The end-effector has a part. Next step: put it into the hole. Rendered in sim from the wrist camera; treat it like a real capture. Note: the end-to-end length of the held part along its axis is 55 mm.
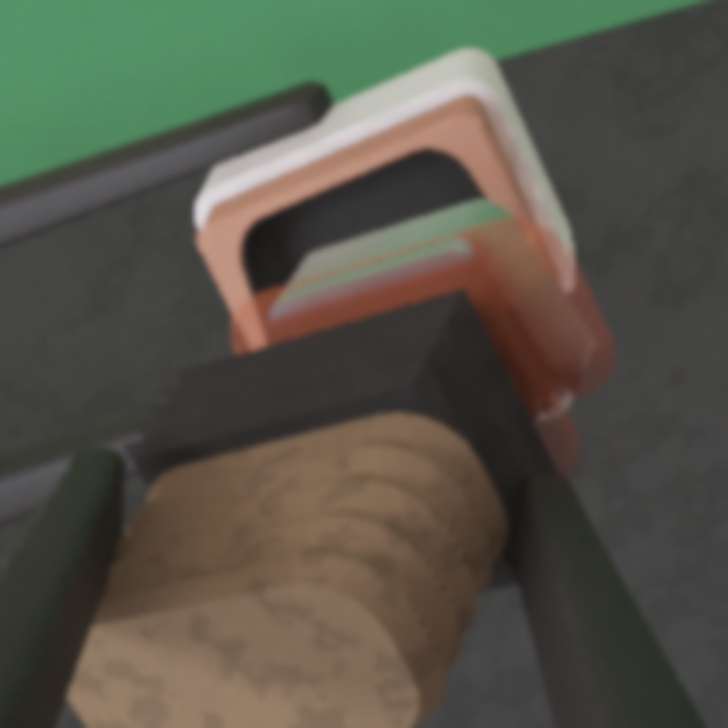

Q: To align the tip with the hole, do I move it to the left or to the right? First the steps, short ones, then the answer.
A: Tip at (438, 302), hole at (379, 274)
Gap along the axis ≈ 18.8 mm
Pushed straight in, it lands at (442, 240)
Its miss has a component of 58.5 px to the right
Scale that way ≈ 9.56 px/mm
Offset = 58.5 / 9.56 = 6.1 mm
=> Left
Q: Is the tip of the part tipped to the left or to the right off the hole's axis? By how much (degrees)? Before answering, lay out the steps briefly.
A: Tip at (438, 302)
50 mm back along its center line: (254, 640)
If it were straight, that would be at (419, 547)
The difference has a component of 153.7 px to the left
At about 13.84 px/mm, that's 153.7 / 13.84 = 11.1 mm
Its back end leans asin(11.1 / 50) = 13° that way, so its tip points to the right
=> 13° right
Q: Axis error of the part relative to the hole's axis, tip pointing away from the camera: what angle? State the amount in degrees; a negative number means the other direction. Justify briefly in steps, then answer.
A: Tip at (438, 302)
50 mm back along its center line: (254, 640)
If it were straight, that would be at (419, 547)
The difference has a component of 130.4 px further from the camera
At about 12.14 px/mm, that's 130.4 / 12.14 = 10.7 mm
Its back end leans asin(10.7 / 50) = 12° that way, so its tip points nearer to the camera
=> -12
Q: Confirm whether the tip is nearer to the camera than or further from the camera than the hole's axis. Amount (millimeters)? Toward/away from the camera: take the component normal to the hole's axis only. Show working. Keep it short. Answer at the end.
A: Tip at (438, 302), hole at (379, 274)
Gap along the axis ≈ 18.8 mm
Pushed straight in, it lands at (442, 240)
Its miss has a component of 41.2 px nearer to the camera
Scale that way ≈ 9.03 px/mm
Offset = 41.2 / 9.03 = 4.6 mm
=> 4.6 mm nearer
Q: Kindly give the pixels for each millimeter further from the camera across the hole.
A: 8.9
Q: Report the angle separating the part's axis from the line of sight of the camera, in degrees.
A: 35
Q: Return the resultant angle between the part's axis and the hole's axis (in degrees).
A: 18
